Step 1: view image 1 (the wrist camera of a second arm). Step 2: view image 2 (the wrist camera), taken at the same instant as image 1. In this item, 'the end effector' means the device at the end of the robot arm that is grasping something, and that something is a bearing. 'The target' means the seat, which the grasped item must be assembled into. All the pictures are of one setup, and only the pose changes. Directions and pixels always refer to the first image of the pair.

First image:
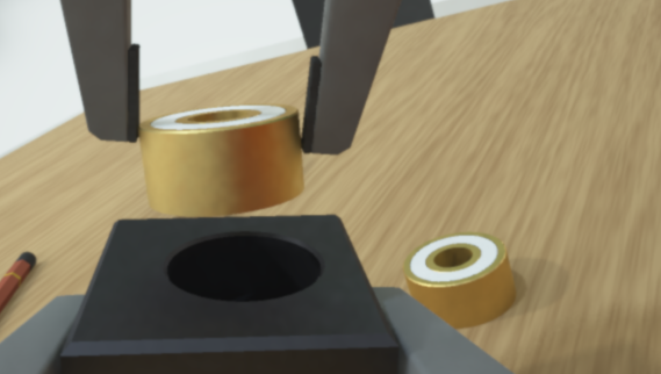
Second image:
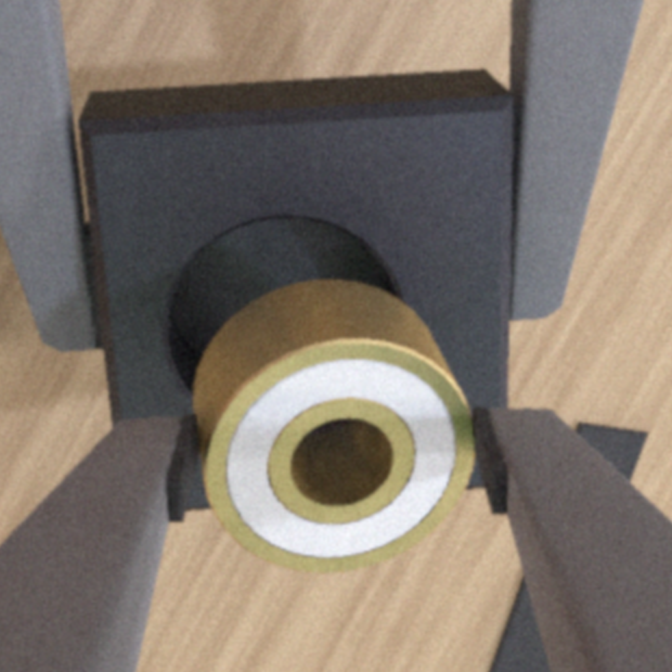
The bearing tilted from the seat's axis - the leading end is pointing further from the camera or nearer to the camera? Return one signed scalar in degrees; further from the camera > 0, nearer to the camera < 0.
-4.8

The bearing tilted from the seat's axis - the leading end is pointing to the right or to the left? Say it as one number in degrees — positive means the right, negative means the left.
4.7

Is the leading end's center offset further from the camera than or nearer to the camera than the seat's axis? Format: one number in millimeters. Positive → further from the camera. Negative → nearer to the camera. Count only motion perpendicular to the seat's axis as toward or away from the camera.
2.2

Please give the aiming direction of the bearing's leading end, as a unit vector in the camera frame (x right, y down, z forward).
[0.10, 0.96, 0.27]

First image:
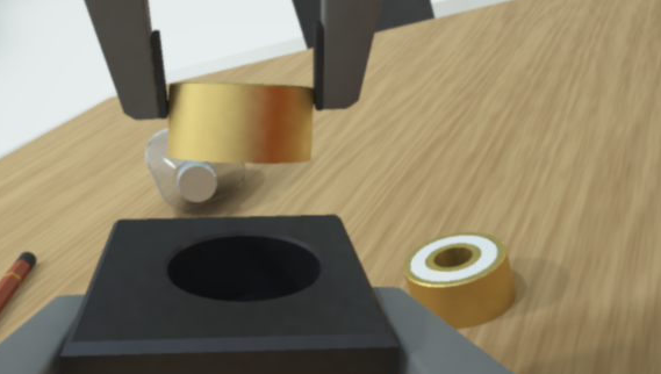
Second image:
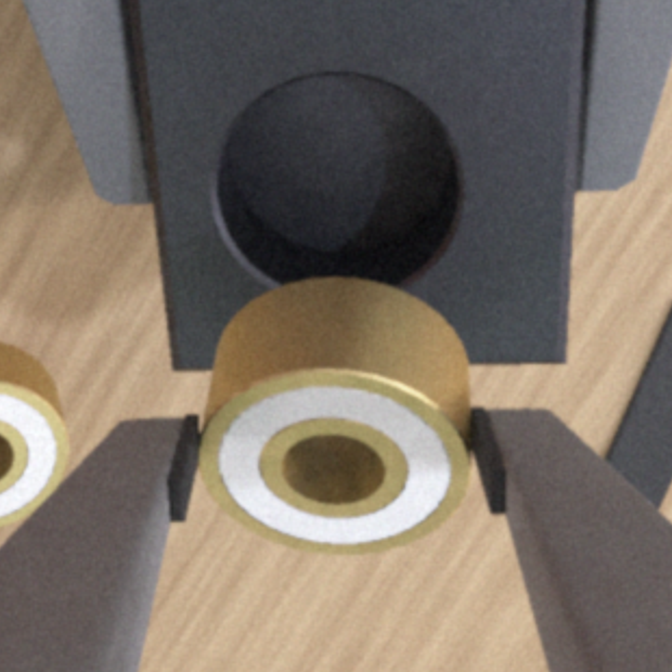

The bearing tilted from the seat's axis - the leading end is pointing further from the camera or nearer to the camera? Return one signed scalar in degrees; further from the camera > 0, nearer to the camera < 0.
-12.3

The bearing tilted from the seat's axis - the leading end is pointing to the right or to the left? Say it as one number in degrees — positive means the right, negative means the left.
-2.5

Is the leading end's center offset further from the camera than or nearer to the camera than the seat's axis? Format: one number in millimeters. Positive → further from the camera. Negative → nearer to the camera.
15.7

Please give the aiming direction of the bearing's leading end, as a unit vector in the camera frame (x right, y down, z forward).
[-0.03, 0.99, 0.14]
